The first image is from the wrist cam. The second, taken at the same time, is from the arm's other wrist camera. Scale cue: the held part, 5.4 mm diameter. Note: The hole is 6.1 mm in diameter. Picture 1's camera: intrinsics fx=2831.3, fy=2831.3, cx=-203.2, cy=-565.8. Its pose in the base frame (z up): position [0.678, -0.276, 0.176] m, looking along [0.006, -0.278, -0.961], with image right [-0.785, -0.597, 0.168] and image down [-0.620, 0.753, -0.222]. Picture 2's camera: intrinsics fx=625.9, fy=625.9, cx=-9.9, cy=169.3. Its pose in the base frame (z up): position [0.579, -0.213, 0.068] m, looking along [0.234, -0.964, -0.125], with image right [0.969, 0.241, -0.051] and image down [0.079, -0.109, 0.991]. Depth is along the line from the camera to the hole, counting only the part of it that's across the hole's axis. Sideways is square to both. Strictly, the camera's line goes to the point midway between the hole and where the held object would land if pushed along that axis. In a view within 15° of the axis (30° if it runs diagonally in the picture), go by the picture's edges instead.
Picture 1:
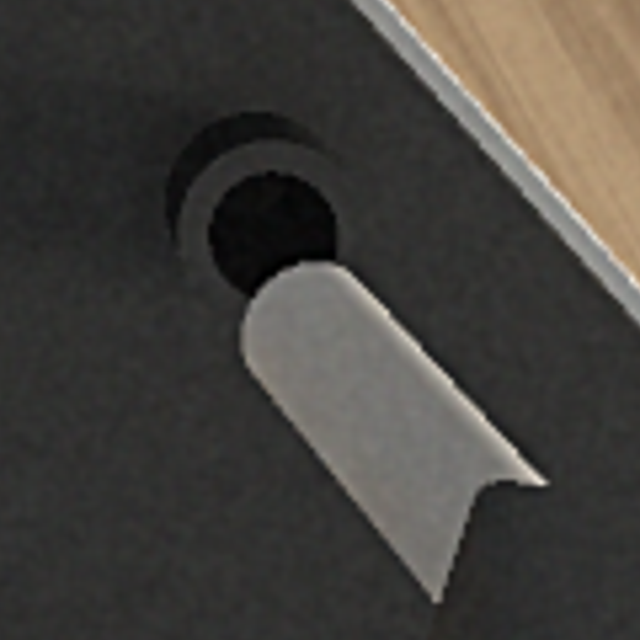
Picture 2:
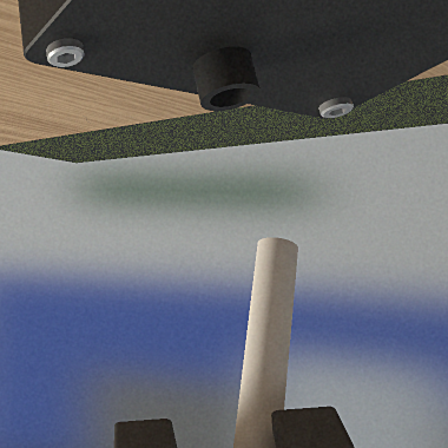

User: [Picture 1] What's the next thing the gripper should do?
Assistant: Swing the held part's tail end 17° left and 13° up in the image, pivoting on its tip. Move the held part 1.6 mm right and 2.4 mm down in the image. Then push it straight in.
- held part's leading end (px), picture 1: (306, 327)
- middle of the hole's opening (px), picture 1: (273, 237)
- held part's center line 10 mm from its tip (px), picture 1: (425, 465)
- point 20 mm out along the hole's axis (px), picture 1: (334, 360)
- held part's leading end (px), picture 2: (277, 245)
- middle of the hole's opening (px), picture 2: (230, 97)
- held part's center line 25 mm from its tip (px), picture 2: (259, 421)
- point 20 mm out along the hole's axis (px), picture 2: (259, 218)
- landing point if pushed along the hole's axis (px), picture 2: (241, 101)
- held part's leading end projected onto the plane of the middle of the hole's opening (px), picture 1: (239, 186)
